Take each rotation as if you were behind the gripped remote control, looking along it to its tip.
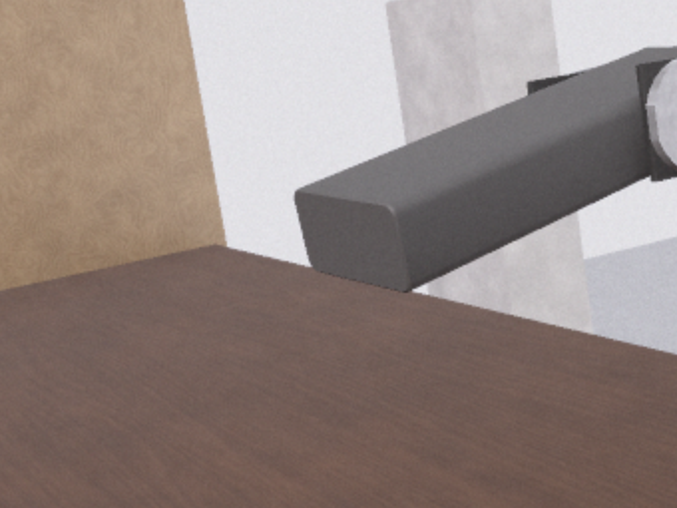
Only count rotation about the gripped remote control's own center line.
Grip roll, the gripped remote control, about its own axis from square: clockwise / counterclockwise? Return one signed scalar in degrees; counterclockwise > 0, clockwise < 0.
8.4
